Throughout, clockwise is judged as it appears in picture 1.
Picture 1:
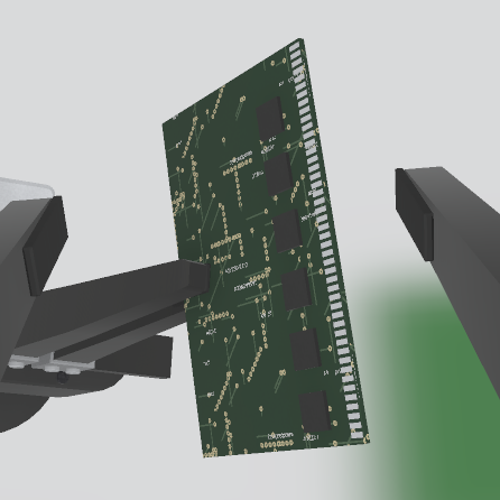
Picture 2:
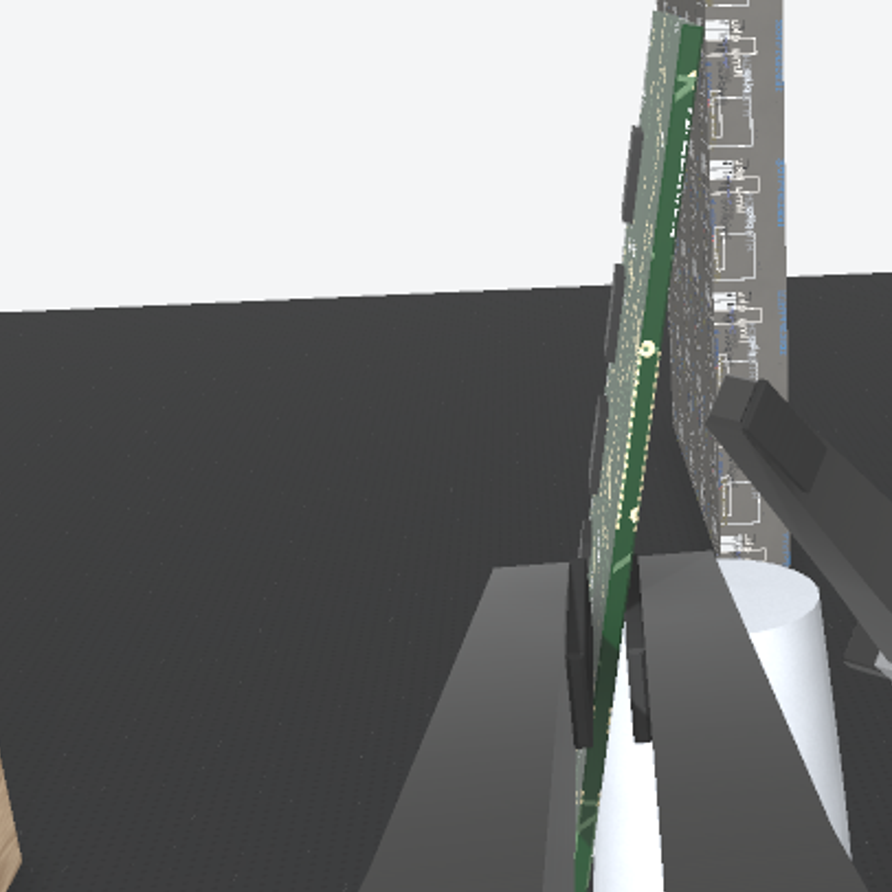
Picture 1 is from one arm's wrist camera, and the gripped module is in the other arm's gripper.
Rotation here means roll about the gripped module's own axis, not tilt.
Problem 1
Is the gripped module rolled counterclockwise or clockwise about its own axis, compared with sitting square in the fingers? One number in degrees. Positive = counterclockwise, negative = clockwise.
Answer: 12
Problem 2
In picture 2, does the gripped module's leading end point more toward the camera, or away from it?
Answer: Away
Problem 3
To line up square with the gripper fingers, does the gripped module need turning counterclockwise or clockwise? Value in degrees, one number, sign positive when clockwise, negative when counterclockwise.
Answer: 12
